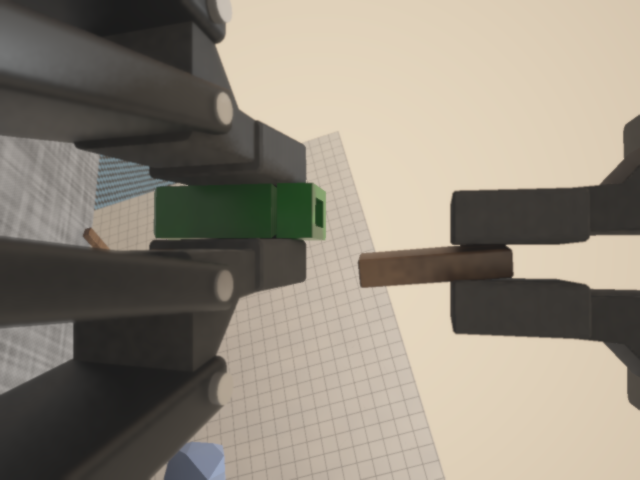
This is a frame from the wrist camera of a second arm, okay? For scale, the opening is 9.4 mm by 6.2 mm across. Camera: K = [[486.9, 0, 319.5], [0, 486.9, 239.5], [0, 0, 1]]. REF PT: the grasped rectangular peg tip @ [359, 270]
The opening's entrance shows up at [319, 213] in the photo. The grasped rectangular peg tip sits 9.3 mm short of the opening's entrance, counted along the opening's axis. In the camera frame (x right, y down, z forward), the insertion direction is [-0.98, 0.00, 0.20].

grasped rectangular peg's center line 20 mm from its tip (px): [456, 262]
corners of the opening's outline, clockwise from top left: [315, 196], [323, 201], [323, 228], [315, 225]
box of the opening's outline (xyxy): [315, 196, 323, 228]
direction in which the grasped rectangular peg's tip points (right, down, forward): [-0.98, 0.08, 0.15]
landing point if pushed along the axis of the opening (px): [317, 269]
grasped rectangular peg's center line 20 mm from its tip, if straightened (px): [457, 271]

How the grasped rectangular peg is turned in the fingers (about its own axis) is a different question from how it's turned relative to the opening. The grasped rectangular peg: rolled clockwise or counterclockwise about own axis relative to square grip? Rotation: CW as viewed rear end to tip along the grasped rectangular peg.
counterclockwise

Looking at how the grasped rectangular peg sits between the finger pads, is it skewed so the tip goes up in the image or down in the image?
down

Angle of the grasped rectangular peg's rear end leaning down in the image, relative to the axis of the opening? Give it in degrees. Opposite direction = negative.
-4.7

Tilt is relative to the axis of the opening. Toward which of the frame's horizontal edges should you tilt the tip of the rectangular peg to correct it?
Toward the top edge

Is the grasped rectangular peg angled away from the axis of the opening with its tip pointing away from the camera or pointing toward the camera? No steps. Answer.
toward

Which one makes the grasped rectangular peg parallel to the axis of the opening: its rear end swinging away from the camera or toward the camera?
toward

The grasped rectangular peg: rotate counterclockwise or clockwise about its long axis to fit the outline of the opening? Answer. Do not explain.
clockwise

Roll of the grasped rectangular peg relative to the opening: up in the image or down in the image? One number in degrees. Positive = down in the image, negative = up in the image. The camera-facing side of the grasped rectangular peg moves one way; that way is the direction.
10.9

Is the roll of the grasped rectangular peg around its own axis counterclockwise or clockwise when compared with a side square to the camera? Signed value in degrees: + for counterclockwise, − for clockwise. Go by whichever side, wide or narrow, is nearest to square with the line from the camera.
11.9

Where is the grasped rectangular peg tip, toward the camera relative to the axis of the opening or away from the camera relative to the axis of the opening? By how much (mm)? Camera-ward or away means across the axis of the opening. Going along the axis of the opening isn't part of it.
2.8 mm toward
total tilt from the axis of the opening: 5.5 degrees
